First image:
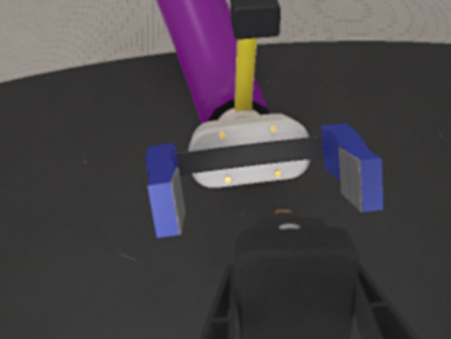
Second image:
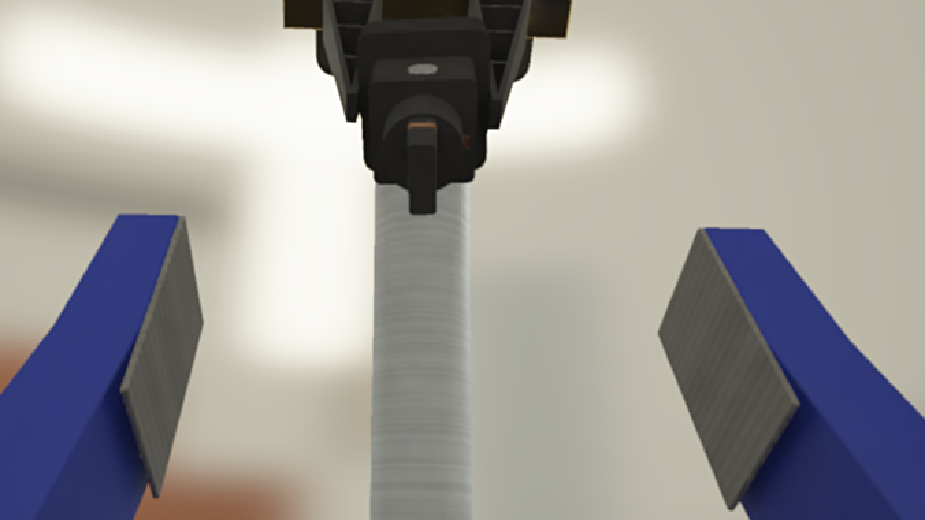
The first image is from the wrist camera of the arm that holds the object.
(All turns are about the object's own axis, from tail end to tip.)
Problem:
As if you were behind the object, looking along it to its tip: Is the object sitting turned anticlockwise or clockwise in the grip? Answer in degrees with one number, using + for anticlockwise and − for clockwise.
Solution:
-4
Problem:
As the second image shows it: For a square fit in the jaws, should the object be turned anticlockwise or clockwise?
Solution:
clockwise
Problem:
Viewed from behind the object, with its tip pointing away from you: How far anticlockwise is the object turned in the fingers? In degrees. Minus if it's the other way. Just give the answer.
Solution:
-4
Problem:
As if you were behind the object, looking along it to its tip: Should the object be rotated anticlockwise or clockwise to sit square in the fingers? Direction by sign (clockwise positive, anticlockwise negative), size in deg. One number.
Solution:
-4
